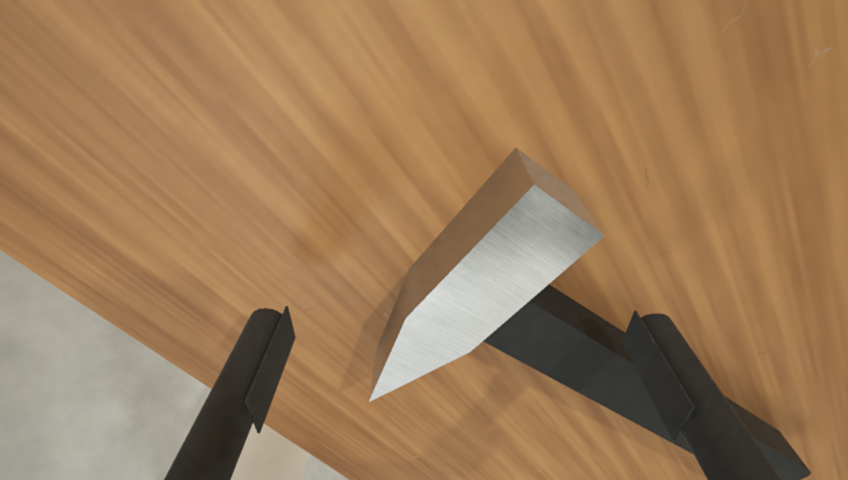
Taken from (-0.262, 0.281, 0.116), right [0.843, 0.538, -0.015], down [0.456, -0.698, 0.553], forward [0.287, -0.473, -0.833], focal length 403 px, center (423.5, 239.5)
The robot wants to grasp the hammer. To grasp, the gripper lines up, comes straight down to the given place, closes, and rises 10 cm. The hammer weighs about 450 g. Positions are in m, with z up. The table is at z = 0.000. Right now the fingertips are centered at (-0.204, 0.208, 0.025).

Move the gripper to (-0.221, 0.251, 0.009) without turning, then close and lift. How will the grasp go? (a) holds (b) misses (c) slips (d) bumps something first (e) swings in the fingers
c

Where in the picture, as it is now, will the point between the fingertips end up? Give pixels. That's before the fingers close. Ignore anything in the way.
(495, 172)

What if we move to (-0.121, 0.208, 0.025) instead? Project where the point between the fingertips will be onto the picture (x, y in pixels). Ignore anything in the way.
(641, 412)
